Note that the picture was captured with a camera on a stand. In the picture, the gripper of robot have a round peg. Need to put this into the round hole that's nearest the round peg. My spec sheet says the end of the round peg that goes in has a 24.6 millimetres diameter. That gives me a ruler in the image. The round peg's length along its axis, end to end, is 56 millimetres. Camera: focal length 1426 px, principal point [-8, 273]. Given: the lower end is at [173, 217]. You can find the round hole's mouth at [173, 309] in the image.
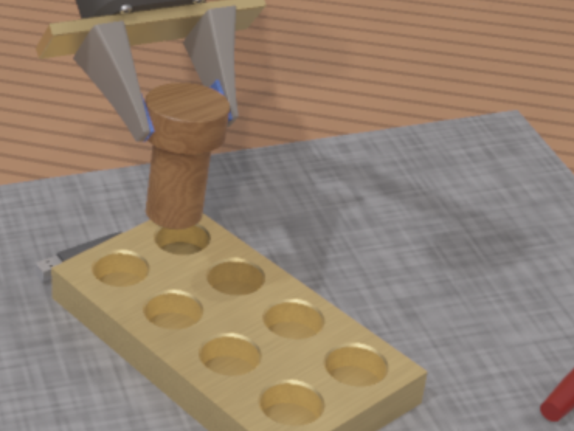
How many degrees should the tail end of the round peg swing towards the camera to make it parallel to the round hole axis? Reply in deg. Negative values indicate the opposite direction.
6
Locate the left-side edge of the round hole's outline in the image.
[144, 308]
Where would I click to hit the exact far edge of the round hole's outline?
[173, 291]
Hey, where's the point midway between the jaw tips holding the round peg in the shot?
[187, 130]
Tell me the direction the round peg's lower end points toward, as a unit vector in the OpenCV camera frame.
[-0.03, 0.83, 0.56]
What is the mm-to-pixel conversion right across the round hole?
2.2
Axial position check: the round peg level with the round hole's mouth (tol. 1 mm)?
No
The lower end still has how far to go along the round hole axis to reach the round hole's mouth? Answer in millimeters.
53.4 mm
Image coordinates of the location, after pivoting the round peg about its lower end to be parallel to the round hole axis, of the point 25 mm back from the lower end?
[175, 169]
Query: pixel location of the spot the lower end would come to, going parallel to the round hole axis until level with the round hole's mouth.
[169, 310]
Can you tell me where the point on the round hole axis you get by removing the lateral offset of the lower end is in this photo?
[176, 215]
